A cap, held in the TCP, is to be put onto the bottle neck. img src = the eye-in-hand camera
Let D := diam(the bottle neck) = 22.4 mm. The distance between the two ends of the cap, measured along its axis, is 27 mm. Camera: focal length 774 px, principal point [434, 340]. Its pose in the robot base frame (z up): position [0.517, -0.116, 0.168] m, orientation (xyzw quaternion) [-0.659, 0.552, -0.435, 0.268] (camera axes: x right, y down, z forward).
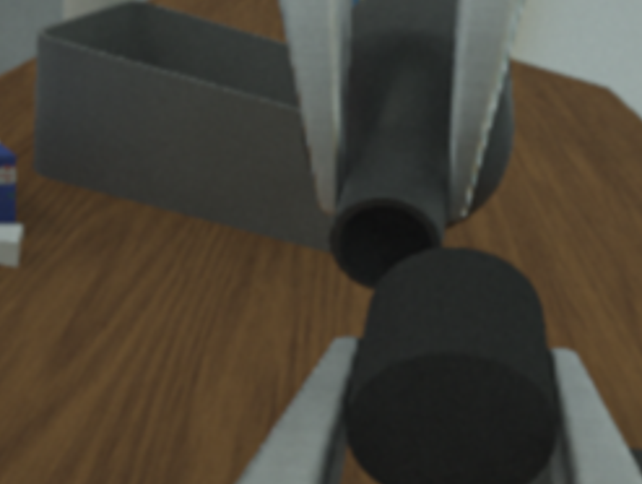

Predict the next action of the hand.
Shift the cap 14 mm left and 4 mm away from the camera. Then guide it straight on.
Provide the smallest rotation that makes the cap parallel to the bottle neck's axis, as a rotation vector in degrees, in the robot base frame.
[0, -1, 0]
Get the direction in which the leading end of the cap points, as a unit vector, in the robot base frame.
[0.99, 0.00, 0.14]
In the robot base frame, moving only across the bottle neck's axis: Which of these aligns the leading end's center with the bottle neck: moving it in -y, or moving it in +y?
+y
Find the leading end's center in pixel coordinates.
[455, 322]
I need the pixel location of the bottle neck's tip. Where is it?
[385, 246]
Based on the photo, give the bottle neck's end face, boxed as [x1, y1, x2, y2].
[331, 197, 440, 292]
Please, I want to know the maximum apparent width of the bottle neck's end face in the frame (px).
110 px
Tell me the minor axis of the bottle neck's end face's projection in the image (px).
93 px
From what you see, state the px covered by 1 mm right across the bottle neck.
5.1
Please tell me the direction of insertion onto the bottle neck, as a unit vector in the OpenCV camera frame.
[0.06, -0.62, 0.78]
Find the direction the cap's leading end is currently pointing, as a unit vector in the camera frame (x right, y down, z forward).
[0.05, -0.60, 0.80]
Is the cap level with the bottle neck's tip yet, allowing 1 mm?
No
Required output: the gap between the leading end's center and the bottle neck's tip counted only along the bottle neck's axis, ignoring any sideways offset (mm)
27 mm
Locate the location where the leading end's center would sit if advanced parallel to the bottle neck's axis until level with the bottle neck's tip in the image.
[460, 237]
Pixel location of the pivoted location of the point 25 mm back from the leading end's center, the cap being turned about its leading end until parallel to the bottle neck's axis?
[449, 430]
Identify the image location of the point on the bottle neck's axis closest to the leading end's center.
[368, 332]
